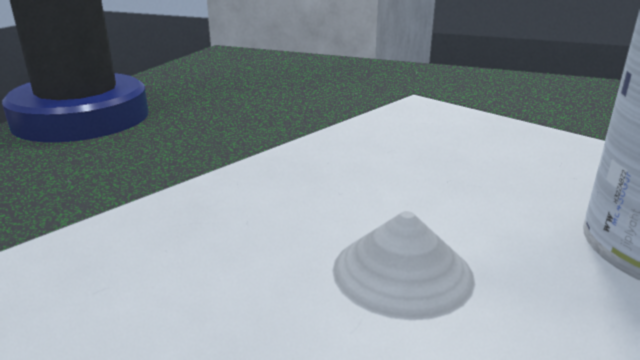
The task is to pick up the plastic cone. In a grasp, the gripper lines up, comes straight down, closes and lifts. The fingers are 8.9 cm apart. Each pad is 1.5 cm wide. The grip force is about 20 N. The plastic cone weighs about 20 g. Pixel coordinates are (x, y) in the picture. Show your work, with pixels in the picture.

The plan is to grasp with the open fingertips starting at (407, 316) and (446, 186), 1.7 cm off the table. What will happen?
Way in: clear.
The fingers overlap it by 0.9 cm from their tips.
They meet a corner or a slope.
That's too steep for friction to hold.
Answer: It slips out of the fingers as they lift.
